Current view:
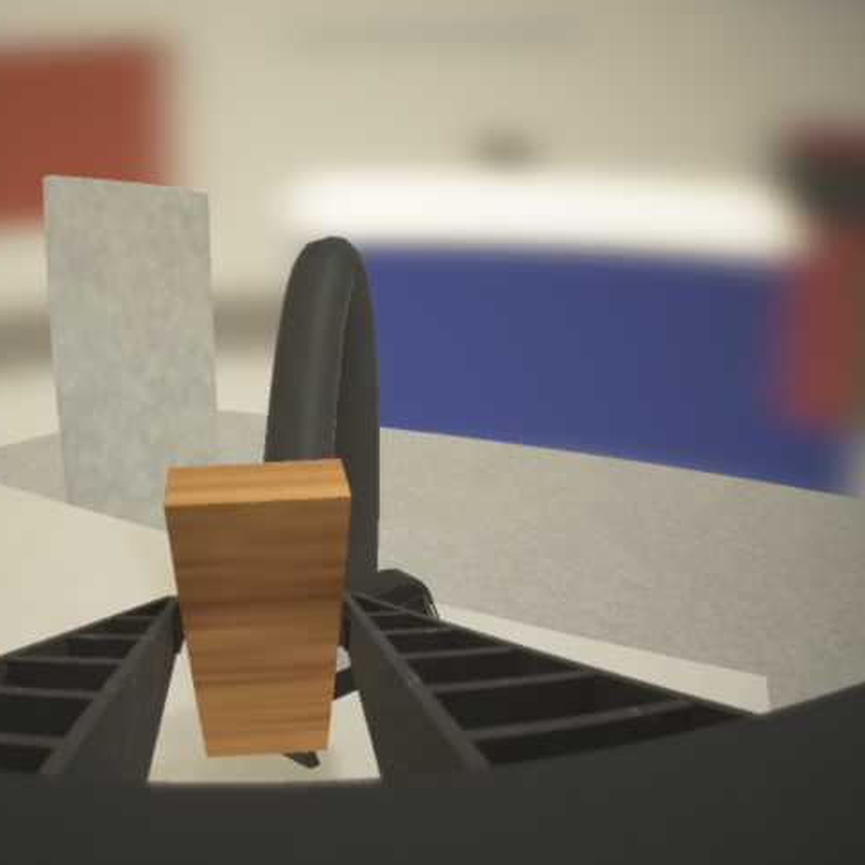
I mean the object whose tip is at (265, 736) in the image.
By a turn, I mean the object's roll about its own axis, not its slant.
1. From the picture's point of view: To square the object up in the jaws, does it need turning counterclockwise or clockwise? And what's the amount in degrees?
2° clockwise
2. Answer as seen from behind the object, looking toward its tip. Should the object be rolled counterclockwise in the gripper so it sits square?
No
